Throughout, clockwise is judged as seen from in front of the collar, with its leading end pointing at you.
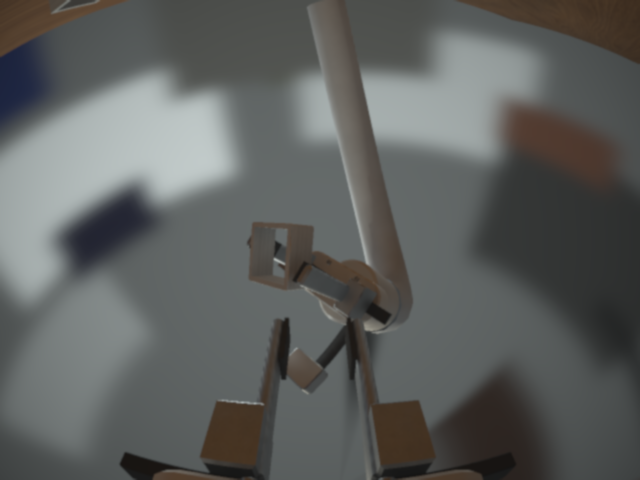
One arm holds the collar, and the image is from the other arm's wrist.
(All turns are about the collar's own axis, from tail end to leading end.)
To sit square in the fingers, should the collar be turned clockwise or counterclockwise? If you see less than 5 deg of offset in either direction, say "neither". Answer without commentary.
Clockwise
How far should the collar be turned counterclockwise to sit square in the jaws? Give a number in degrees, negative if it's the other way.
-18
